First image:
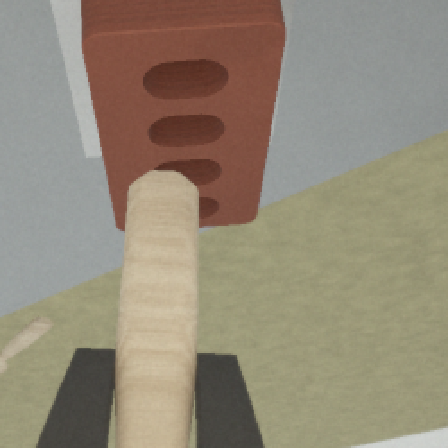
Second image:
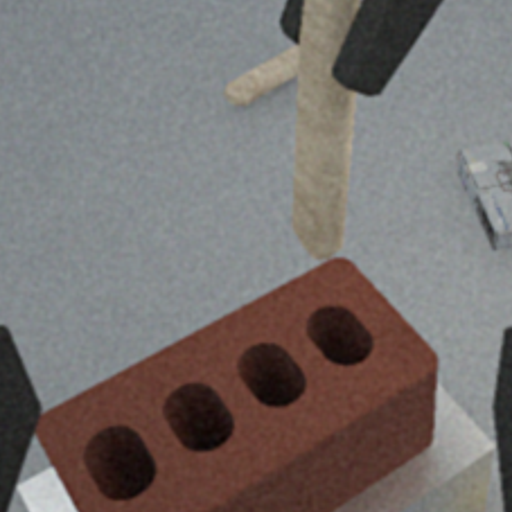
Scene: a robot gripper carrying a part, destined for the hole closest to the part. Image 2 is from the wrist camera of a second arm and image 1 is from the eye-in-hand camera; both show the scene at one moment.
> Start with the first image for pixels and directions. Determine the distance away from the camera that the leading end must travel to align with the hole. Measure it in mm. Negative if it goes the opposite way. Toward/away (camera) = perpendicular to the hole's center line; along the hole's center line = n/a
0.0

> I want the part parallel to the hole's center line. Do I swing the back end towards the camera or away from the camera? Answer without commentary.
away

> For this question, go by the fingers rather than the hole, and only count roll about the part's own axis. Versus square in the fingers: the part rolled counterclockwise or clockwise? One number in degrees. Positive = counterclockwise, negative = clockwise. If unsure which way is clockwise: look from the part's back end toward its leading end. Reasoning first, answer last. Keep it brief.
Across its leading end, its midline runs from (143, 178) to (184, 180)
Square in the fingers, that would run from (143, 178) to (184, 180)
So it's rolled about 0°
So: 0

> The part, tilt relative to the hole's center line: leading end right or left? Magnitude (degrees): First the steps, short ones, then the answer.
Leading end at (164, 179)
50 mm back along its center line: (155, 381)
If it were straight, that would be at (181, 400)
The difference has a component of 22.5 px left
At about 5.38 px/mm, that's 22.5 / 5.38 = 4.2 mm
Its back end leans asin(4.2 / 50) = 5° that way, so its leading end points right
So: right, 5°

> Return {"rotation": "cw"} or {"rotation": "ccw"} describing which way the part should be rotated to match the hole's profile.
{"rotation": "ccw"}
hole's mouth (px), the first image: (185, 80)
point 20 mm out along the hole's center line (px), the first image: (192, 152)
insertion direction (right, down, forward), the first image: [-0.07, -0.92, 0.39]
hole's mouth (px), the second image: (339, 334)
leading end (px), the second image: (316, 248)
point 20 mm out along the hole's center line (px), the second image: (335, 283)
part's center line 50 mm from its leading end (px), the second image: (329, 45)
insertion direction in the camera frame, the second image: [-0.01, 0.65, 0.76]
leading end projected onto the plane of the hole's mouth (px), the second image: (323, 317)
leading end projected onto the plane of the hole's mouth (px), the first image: (156, 82)
